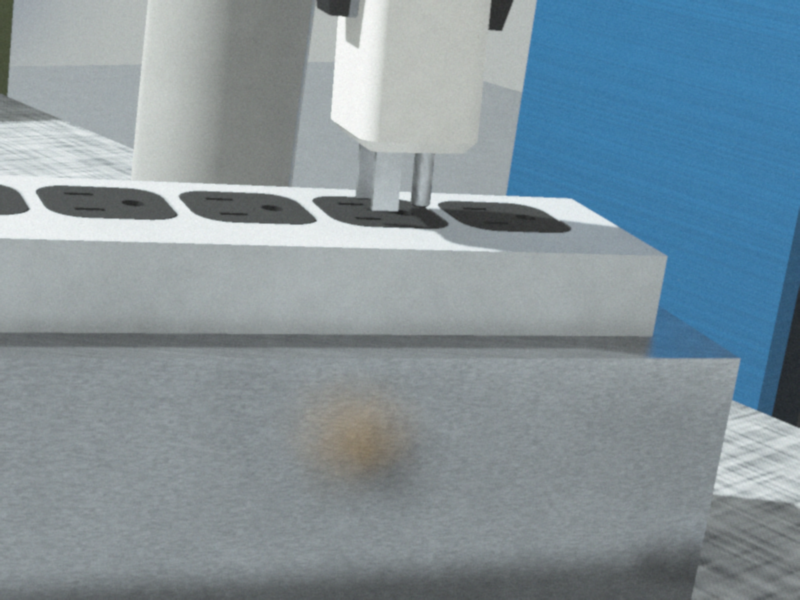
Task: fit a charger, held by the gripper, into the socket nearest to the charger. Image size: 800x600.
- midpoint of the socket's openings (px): (380, 212)
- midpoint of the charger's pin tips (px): (396, 205)
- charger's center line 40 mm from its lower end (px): (410, 36)
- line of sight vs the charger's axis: 77°
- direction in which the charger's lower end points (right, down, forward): [-0.08, 0.96, 0.27]
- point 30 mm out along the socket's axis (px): (396, 88)
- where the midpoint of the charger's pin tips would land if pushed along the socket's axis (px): (395, 216)
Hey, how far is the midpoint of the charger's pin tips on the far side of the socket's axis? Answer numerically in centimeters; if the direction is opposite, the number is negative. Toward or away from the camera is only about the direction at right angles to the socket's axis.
-0.2
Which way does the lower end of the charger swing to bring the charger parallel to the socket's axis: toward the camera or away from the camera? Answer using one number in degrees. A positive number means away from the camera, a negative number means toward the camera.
1
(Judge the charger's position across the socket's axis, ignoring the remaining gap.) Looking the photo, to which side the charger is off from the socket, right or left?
Right
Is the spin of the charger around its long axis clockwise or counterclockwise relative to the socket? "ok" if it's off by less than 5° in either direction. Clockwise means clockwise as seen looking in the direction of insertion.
ok
